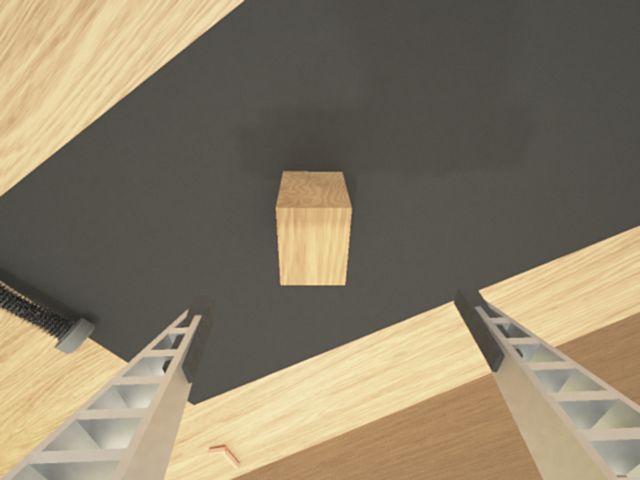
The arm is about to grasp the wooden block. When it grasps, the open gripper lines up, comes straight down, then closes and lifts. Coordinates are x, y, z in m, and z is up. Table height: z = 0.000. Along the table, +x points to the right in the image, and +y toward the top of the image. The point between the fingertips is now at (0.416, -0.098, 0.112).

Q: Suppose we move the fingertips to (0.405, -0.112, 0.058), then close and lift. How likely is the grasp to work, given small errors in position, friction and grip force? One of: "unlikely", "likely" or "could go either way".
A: could go either way

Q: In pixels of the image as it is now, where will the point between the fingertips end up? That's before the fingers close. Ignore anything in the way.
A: (311, 255)

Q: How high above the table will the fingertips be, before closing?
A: 0.058 m
